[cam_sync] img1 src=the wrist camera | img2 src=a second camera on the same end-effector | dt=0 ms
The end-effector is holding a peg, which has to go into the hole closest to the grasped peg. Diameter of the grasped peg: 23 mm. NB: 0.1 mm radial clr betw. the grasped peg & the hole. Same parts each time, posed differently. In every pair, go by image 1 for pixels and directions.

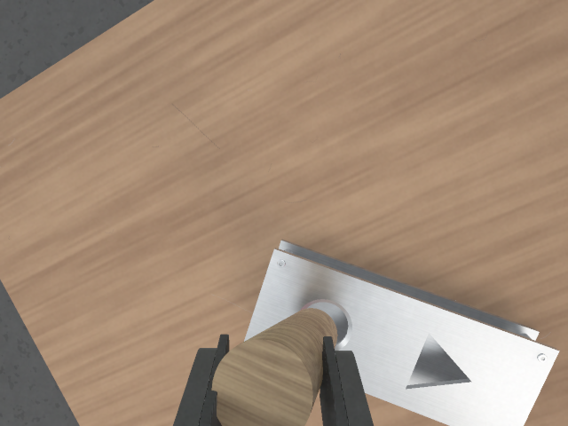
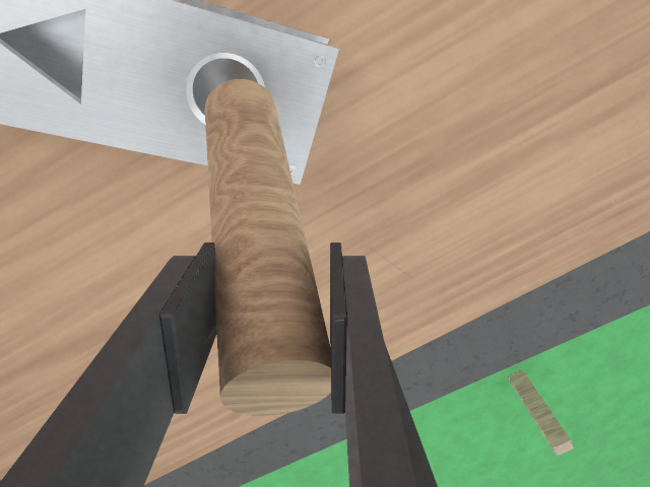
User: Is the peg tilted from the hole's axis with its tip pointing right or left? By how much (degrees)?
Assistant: 4° right

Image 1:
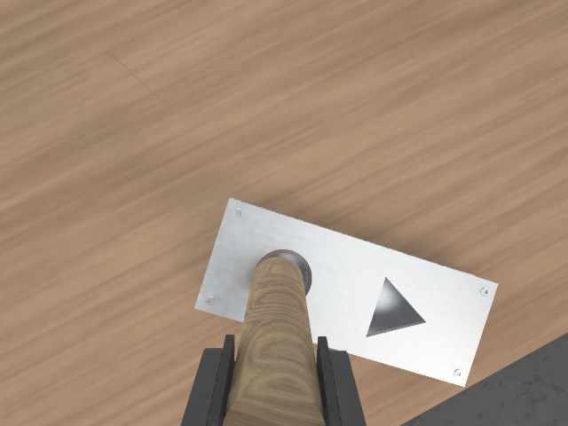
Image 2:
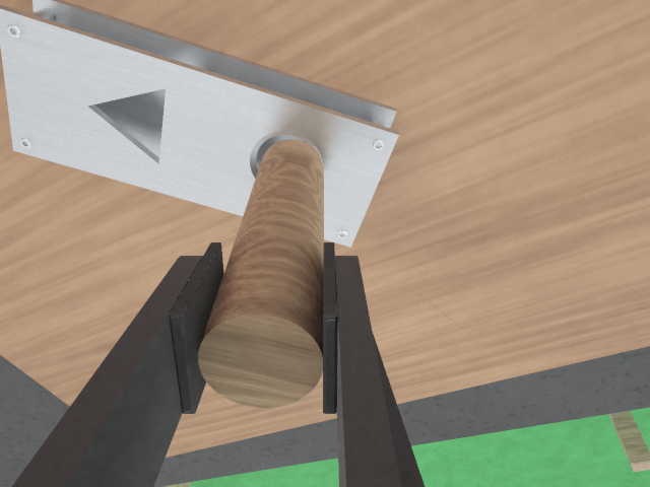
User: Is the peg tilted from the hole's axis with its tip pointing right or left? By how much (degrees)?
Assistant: 5° right

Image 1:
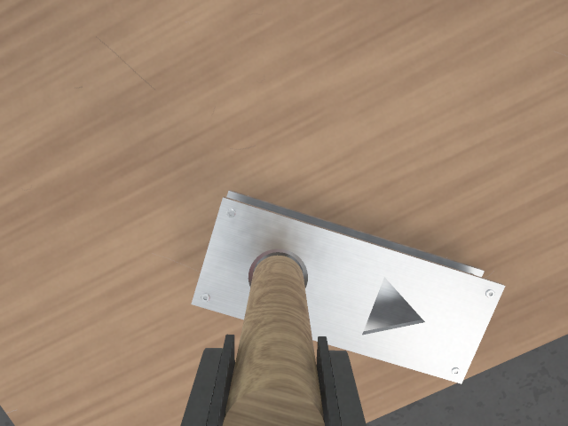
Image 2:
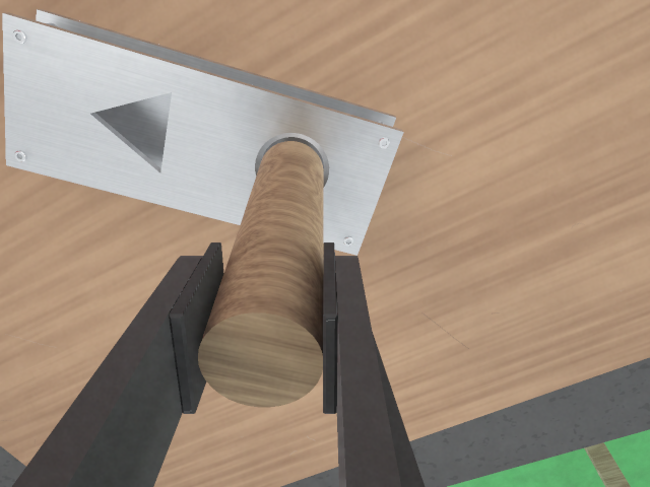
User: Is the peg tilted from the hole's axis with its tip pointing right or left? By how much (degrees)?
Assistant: 0°

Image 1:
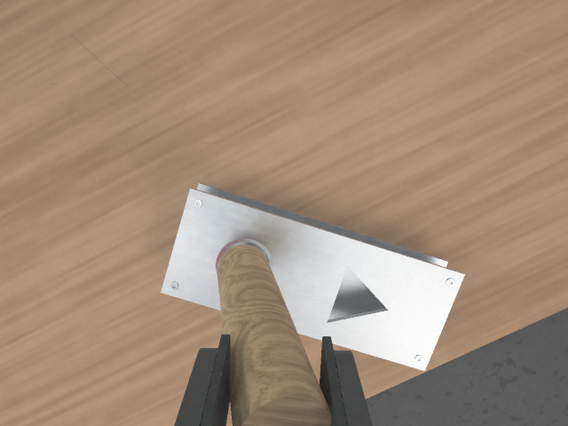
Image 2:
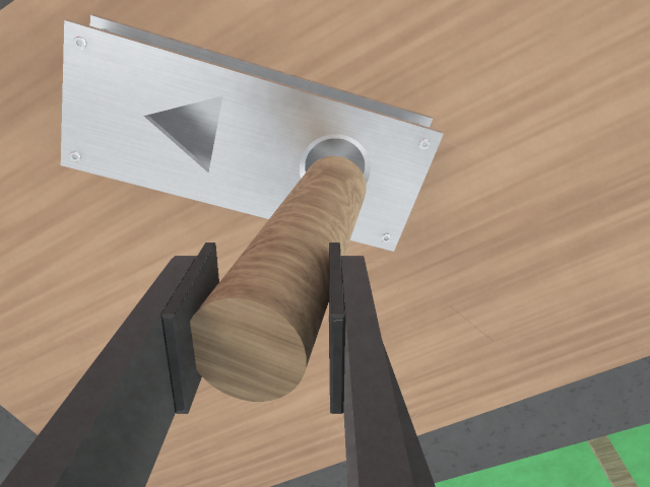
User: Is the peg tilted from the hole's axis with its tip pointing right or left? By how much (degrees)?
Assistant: 12° left
